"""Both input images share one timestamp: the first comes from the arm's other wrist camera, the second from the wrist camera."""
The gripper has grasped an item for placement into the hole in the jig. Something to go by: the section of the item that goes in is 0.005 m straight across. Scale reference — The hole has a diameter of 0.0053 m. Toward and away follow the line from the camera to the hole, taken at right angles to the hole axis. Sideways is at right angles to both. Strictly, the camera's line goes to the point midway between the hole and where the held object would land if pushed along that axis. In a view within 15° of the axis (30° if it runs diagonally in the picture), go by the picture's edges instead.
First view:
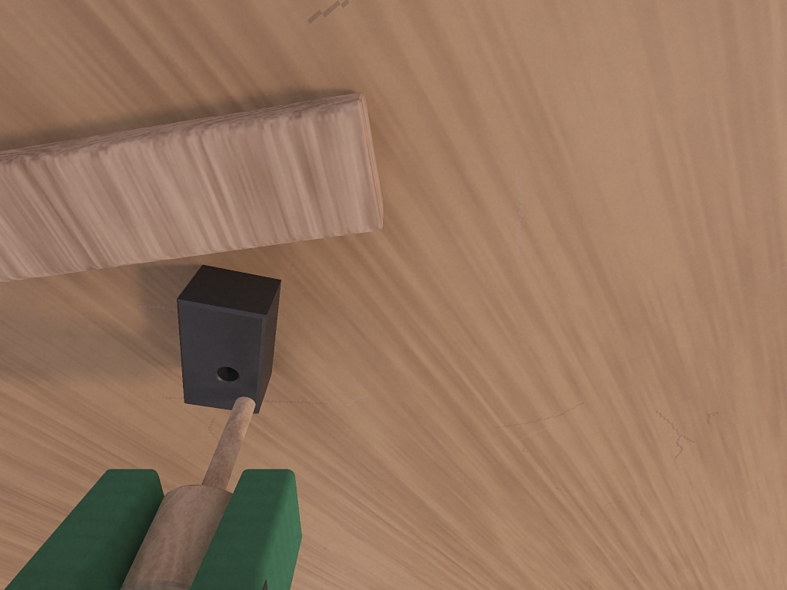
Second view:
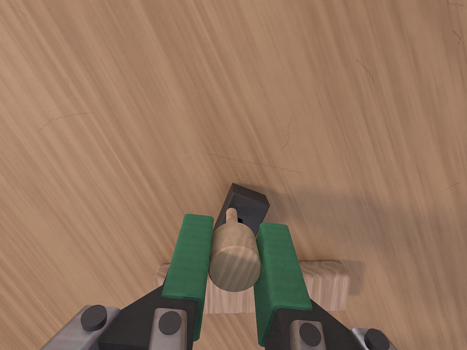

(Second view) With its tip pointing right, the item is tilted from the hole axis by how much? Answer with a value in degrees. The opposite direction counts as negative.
-1
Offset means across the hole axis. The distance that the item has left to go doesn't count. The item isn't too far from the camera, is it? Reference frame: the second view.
No, it isn't.
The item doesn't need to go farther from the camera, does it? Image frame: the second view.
Yes, it does.
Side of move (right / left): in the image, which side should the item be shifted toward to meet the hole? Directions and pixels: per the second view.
Right
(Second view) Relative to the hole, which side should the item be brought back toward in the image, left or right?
Right
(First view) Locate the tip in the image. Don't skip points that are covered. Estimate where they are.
[245, 403]
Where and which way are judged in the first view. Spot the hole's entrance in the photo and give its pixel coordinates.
[227, 375]
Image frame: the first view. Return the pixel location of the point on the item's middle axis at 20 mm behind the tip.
[217, 477]
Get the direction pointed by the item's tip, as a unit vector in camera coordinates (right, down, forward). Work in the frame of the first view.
[0.00, -0.57, 0.82]
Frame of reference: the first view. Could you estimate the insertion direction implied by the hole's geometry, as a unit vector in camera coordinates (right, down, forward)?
[-0.01, -0.57, 0.82]
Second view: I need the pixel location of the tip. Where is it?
[231, 212]
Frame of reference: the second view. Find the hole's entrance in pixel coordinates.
[237, 223]
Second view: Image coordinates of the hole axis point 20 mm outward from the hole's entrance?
[239, 245]
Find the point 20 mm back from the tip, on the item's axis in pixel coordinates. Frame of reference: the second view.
[232, 233]
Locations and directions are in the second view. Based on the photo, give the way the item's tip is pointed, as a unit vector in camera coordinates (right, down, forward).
[-0.03, -0.26, 0.97]
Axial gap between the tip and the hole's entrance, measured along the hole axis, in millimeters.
3.4 mm
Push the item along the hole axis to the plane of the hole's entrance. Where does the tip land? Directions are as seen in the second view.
[231, 209]
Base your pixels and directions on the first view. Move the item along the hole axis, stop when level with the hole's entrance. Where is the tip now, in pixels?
[249, 393]
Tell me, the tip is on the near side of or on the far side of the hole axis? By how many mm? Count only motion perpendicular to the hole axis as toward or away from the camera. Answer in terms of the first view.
far side, 4.1 mm
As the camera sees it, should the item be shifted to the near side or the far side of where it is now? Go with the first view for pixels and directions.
the near side
